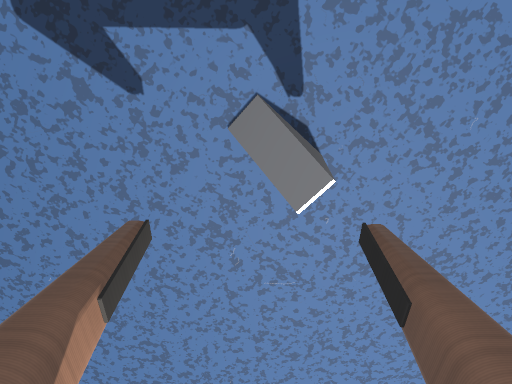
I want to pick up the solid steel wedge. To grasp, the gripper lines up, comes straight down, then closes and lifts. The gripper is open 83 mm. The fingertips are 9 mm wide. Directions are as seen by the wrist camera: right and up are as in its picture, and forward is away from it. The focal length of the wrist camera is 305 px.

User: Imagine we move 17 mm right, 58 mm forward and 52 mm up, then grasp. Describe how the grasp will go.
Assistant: It slips out of the fingers as they lift.

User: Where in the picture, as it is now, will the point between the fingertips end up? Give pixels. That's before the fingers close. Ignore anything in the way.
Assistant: (283, 130)

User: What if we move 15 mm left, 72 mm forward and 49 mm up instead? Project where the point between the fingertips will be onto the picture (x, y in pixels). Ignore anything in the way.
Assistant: (231, 139)

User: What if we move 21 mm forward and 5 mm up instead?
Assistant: (255, 214)
